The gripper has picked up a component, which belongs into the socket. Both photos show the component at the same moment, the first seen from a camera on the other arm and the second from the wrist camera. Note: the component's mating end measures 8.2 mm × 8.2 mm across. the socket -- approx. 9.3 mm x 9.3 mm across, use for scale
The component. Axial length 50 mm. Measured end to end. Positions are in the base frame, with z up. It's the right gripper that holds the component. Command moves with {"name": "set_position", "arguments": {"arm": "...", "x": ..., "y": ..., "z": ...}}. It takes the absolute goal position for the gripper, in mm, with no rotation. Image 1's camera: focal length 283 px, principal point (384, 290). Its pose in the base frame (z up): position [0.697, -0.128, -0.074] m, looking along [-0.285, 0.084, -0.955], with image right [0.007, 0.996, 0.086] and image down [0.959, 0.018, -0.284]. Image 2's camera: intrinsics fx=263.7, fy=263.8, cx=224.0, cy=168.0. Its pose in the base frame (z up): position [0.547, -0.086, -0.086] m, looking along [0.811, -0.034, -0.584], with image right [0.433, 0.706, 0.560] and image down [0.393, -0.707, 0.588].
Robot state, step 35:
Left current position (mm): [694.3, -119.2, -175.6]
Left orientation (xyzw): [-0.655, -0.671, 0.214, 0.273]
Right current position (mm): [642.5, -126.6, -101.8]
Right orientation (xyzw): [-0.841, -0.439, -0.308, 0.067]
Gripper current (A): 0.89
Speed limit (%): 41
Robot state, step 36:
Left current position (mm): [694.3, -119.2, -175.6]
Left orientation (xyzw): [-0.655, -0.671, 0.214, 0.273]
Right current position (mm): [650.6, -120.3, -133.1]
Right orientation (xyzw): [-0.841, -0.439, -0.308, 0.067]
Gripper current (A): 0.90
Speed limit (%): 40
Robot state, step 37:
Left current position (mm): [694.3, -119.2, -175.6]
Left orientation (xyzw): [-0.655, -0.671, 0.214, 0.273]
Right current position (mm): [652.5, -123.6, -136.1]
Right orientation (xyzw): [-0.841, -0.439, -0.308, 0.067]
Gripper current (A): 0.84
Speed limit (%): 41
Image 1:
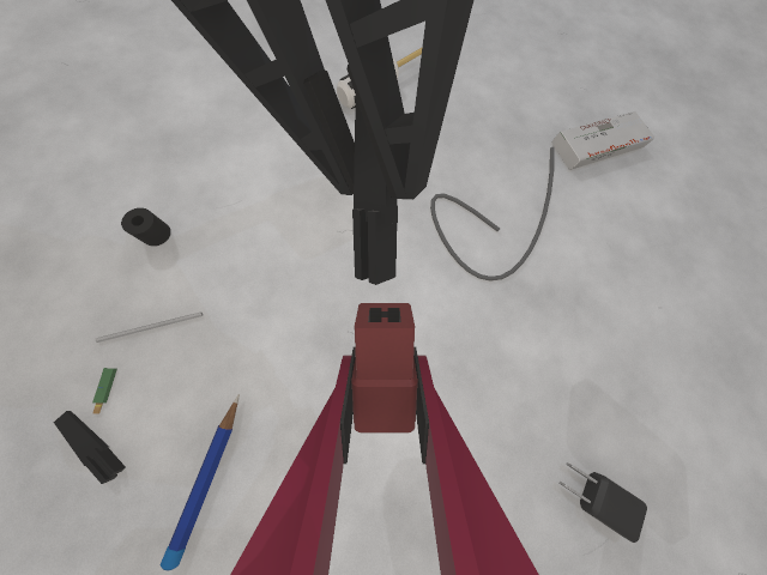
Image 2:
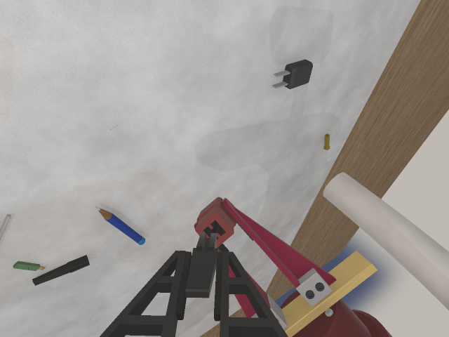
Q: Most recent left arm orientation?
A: [-0.655, -0.671, 0.214, 0.273]
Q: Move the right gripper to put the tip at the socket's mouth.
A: {"name": "set_position", "arguments": {"arm": "right", "x": 661.7, "y": -120.5, "z": -142.2}}
